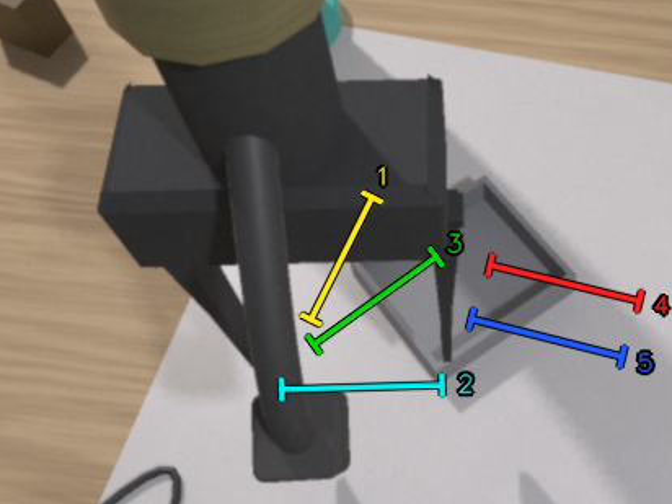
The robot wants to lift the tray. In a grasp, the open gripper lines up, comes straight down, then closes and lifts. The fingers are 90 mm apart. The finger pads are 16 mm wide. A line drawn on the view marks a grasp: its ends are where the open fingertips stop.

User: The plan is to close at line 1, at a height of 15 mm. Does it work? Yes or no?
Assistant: No
